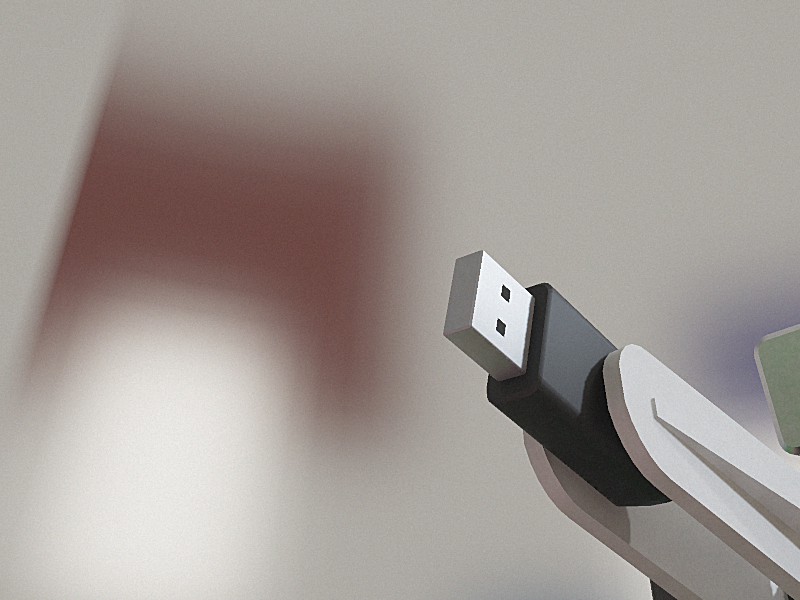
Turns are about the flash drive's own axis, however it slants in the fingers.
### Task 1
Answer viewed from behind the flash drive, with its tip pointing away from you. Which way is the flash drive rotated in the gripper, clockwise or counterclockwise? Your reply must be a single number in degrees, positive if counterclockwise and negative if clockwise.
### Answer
10
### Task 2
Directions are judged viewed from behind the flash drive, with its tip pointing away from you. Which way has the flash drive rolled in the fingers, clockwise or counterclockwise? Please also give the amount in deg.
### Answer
Counterclockwise, 10°
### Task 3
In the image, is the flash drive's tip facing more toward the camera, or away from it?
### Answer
Toward
